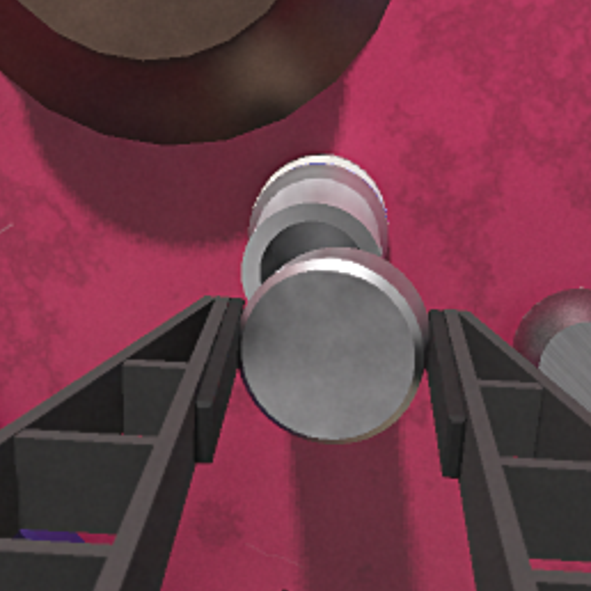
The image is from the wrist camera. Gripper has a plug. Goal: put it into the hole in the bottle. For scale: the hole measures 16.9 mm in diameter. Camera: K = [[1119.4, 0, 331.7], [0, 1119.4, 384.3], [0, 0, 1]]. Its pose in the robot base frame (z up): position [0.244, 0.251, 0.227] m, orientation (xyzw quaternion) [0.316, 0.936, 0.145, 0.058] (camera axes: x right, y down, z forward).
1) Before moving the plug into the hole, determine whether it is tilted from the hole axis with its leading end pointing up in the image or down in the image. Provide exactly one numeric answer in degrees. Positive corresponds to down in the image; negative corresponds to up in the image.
1
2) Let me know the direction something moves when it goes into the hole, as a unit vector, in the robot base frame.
[0.00, 0.00, -1.00]
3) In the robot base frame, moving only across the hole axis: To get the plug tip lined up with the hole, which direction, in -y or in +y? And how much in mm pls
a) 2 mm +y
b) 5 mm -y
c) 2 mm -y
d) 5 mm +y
b
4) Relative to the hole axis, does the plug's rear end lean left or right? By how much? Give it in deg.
9° left
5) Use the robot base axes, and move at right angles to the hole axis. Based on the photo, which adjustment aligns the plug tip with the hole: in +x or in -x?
+x
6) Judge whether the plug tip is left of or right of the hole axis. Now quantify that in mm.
8 mm right
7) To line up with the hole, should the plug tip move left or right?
left
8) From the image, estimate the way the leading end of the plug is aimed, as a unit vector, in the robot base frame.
[-0.12, 0.11, -0.99]
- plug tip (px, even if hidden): [363, 305]
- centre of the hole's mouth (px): [312, 273]
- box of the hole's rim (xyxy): [259, 221, 365, 325]
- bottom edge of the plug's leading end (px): [362, 351]
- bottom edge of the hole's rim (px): [312, 325]
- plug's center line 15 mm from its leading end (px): [345, 330]
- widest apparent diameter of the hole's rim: 106 px
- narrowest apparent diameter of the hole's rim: 103 px
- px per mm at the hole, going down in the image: 6.2
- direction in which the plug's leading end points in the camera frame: [0.18, -0.29, 0.94]
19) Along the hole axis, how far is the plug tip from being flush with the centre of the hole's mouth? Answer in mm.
Hard to tell when looking along the axis: roughly 5 to 24 mm. A side view would help.
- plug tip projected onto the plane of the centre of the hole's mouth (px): [362, 278]
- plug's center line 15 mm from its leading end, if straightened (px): [364, 332]
